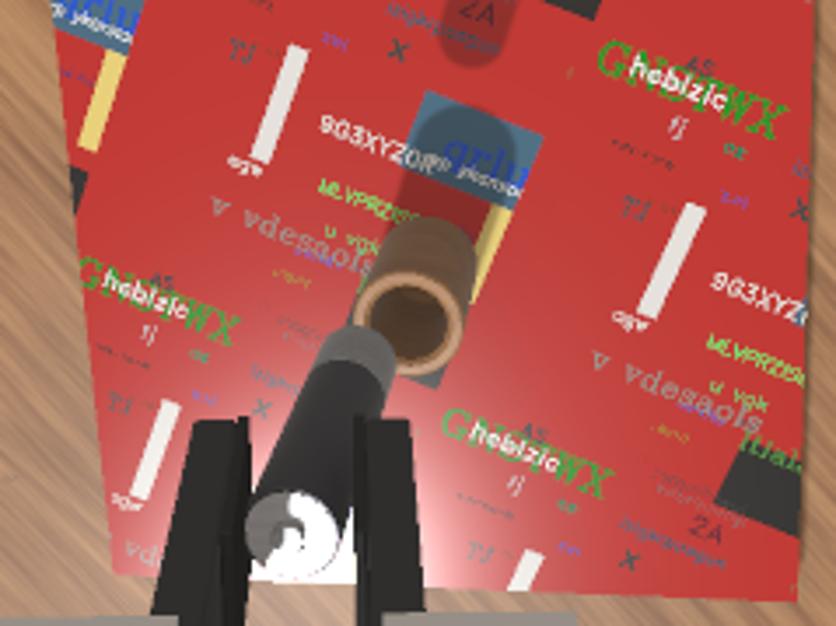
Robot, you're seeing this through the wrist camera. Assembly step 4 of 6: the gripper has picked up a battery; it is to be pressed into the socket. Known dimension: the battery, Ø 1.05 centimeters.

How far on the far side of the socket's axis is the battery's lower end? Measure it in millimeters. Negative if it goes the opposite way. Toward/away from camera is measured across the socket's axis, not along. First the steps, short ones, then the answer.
Tip at (357, 361), socket at (407, 324)
Gap along the axis ≈ 21.4 mm
Pushed straight in, it lands at (380, 302)
Its miss has a component of 11.6 px toward the camera
Scale that way ≈ 6.29 px/mm
Offset = 11.6 / 6.29 = 1.8 mm
=> -1.8
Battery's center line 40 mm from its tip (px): (297, 514)
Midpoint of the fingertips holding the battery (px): (303, 480)
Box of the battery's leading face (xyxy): [320, 325, 395, 396]
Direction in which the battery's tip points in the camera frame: [0.15, -0.25, 0.96]
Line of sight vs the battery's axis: 25 degrees
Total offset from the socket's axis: 5.2 mm
